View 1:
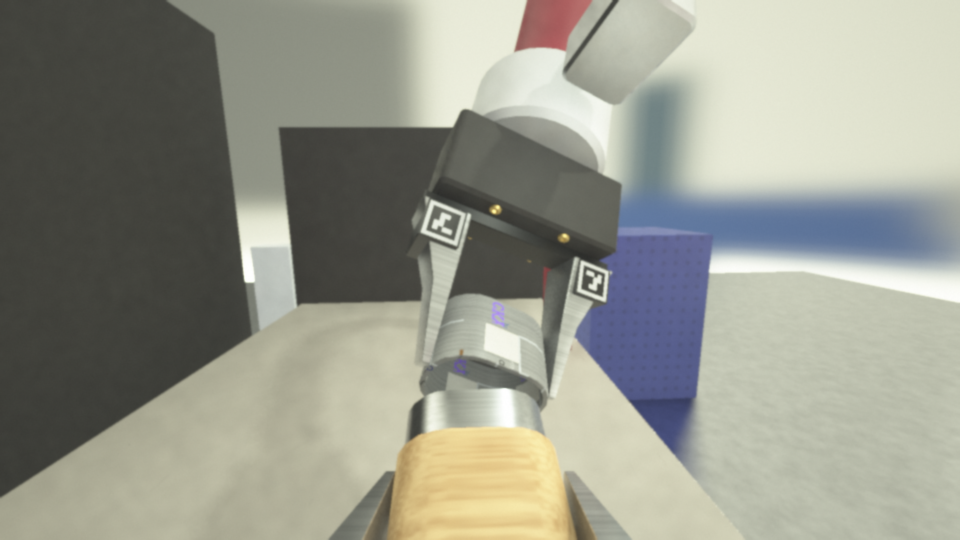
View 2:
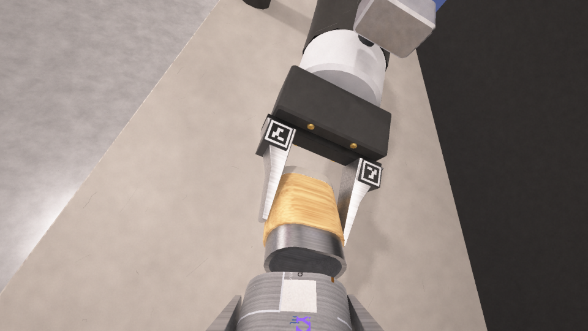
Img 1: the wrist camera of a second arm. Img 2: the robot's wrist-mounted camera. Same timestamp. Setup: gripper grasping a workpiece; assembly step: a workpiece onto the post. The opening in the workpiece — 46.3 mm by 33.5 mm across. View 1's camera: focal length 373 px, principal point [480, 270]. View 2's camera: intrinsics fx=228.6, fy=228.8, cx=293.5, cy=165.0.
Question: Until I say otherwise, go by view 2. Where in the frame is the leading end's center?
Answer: [296, 295]
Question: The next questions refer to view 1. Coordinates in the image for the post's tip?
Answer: [474, 420]
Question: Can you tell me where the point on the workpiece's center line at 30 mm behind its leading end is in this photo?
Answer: [487, 336]
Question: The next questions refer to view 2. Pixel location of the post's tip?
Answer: [305, 267]
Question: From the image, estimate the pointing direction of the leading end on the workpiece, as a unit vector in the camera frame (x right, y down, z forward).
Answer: [0.06, -0.50, 0.87]
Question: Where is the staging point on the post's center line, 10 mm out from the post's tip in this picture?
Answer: [306, 286]
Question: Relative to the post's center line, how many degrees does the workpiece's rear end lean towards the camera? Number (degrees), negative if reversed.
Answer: 7
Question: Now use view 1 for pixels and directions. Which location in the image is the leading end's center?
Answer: [483, 394]
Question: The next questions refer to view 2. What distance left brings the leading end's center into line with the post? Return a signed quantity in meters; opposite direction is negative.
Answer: -0.006
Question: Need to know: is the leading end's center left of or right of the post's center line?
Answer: left
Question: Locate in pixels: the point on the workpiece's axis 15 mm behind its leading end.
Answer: [294, 328]
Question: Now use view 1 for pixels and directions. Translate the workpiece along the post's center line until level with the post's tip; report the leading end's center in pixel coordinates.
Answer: [486, 426]
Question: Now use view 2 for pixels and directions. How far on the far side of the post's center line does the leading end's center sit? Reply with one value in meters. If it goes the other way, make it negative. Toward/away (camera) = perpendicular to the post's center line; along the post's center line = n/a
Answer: 0.001
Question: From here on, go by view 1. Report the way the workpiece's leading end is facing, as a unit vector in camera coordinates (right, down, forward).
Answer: [-0.06, 0.60, -0.80]
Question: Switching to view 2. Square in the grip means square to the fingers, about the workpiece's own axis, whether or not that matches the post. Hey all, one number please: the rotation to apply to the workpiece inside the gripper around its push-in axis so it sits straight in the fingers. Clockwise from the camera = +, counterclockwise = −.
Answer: 3°
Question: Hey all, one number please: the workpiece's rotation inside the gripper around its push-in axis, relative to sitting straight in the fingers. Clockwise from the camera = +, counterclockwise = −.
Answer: -3°
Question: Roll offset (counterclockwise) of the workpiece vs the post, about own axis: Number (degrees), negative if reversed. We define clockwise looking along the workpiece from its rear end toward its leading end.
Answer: 25
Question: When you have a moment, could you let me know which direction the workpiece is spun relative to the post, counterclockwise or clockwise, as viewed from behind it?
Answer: Counterclockwise
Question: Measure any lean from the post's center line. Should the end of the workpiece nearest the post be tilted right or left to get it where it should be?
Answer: left
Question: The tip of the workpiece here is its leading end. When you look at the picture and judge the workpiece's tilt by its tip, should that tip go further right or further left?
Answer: The tip should go further left.
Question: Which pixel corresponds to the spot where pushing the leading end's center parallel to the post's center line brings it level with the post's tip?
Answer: [295, 269]
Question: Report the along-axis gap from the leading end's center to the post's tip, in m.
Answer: 0.014 m
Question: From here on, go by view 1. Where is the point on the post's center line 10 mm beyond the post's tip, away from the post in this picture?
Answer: [472, 397]
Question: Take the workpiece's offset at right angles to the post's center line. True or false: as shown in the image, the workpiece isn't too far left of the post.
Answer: True
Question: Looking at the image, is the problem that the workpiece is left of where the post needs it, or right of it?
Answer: It's right of it.
